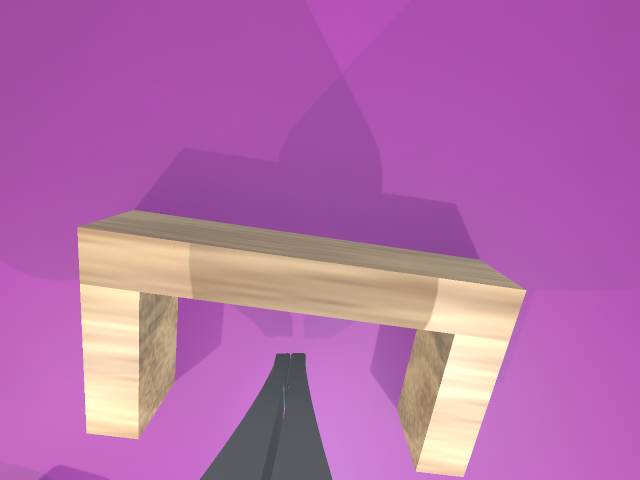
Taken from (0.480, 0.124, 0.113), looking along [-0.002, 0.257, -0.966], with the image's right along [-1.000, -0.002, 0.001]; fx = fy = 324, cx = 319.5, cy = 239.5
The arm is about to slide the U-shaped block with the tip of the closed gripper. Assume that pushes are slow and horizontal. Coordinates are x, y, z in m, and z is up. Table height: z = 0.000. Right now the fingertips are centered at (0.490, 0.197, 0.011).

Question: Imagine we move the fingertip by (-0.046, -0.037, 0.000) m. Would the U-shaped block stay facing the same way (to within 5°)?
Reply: No
